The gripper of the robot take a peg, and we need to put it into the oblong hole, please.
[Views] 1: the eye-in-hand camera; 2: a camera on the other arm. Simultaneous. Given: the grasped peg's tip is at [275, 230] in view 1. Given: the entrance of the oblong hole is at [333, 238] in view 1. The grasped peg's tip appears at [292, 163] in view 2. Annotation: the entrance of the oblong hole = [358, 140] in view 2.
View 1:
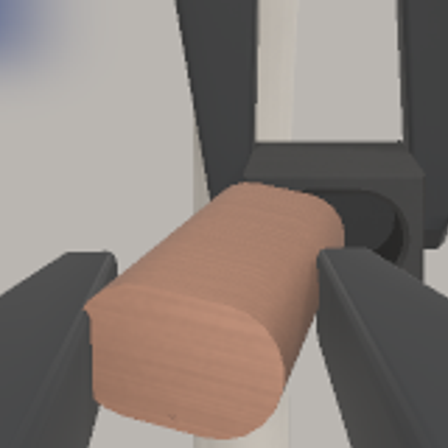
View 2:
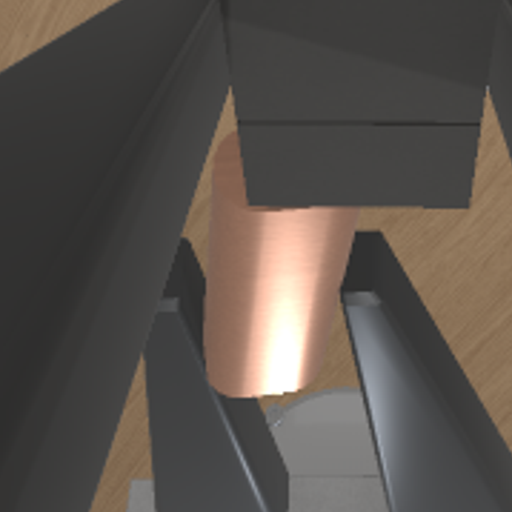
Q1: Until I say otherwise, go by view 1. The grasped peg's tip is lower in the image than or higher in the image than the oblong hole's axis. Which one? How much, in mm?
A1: higher, 1.6 mm
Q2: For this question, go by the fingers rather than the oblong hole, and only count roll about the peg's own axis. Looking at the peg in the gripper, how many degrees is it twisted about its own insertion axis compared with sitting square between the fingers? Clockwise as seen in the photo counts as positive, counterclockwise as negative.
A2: 11°
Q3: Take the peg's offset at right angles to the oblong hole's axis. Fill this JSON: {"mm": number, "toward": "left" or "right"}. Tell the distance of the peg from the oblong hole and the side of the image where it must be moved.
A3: {"mm": 8.6, "toward": "right"}
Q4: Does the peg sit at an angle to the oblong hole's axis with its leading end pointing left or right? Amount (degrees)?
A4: right, 7 degrees
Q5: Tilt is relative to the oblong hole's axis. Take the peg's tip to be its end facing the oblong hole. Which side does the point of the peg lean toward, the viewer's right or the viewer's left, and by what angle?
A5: The viewer's right, 7°
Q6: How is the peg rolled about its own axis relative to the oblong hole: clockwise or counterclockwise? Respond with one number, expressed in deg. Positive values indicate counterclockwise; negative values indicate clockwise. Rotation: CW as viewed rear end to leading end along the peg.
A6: -11
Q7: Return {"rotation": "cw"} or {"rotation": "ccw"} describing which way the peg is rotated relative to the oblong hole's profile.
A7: {"rotation": "cw"}
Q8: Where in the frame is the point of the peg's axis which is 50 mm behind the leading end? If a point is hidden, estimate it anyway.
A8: [197, 332]
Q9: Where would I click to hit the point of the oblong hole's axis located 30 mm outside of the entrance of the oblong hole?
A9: [339, 293]
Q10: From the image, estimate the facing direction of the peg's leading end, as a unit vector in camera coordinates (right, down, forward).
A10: [0.23, -0.12, 0.97]
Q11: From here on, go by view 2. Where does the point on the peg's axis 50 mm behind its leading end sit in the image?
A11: [266, 331]
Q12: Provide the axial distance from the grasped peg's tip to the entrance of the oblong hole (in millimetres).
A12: 2.8 mm
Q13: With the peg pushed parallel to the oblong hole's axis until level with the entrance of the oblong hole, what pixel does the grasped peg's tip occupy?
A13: [291, 151]
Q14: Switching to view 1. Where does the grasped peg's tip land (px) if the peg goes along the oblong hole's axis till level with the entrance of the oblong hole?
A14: [275, 226]
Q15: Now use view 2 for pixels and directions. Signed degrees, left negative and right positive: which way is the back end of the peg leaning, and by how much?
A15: -7°
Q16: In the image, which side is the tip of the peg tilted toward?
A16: Right
